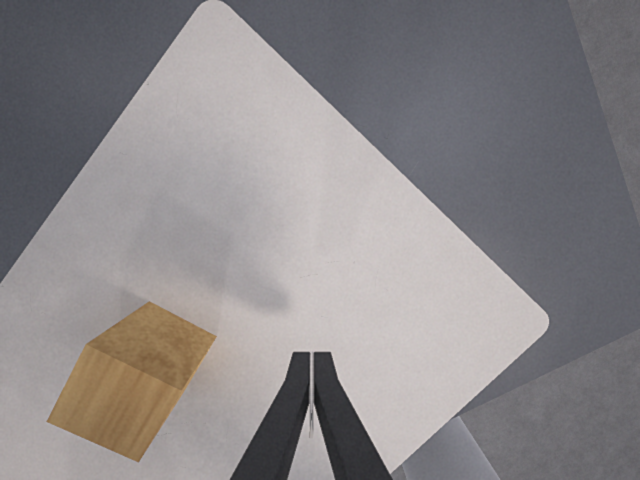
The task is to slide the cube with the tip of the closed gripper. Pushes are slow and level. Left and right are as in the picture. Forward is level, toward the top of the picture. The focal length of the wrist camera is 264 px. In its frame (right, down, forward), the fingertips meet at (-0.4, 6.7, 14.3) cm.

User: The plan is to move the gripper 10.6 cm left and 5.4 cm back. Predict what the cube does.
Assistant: It slides, and turns clockwise by about 25° (seen from above).

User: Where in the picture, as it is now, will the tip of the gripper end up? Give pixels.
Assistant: (125, 452)

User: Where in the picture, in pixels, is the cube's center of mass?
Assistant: (144, 372)

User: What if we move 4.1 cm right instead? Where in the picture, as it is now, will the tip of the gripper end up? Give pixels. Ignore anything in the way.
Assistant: (387, 361)

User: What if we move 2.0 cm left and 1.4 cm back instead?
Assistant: (275, 385)
